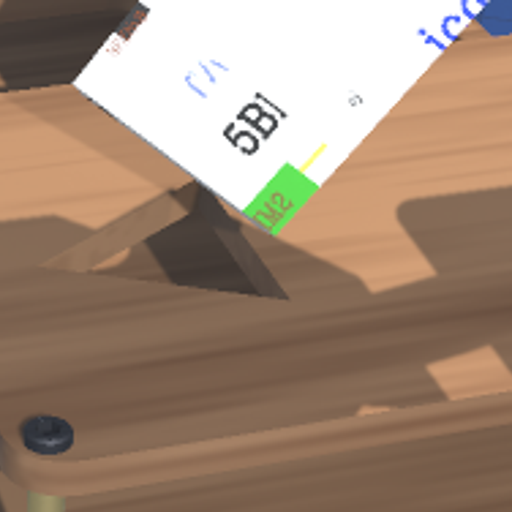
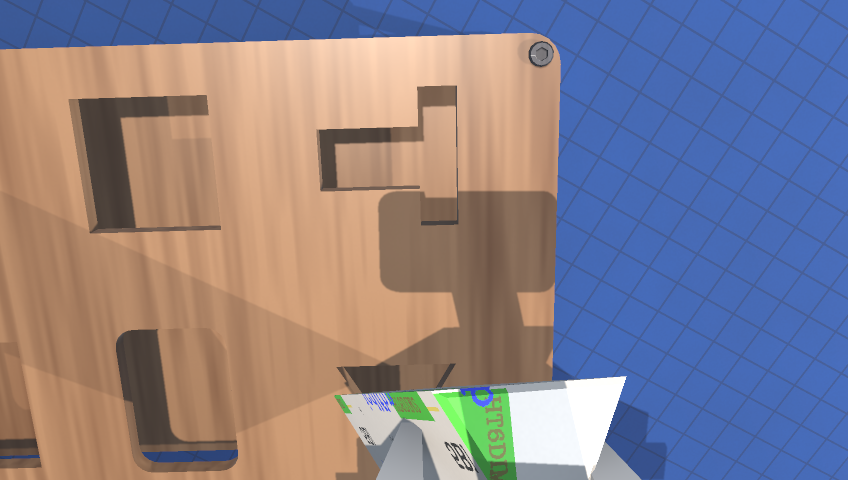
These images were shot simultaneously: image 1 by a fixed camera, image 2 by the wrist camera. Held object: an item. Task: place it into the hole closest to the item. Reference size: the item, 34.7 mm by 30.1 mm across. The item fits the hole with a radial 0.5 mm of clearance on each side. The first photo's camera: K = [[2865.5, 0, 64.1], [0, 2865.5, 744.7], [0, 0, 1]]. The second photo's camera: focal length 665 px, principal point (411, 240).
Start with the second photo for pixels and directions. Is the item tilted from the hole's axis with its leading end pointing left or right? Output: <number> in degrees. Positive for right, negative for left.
-15
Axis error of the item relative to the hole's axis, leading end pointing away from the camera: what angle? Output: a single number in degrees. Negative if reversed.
29
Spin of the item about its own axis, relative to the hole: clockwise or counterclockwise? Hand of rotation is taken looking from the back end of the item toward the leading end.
Clockwise
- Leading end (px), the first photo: (185, 131)
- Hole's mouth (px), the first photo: (176, 246)
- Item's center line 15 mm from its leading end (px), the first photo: (248, 56)
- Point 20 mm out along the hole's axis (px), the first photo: (184, 120)
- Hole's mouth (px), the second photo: (397, 396)
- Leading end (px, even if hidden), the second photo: (395, 427)
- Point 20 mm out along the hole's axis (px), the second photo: (395, 431)
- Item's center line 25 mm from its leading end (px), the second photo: (422, 431)
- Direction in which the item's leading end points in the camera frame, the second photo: [-0.28, 0.22, 0.93]
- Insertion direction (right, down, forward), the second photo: [0.00, -0.26, 0.97]
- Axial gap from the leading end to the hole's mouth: 18.2 mm
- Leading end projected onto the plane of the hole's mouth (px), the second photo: (397, 395)
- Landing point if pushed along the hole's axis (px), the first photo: (177, 246)
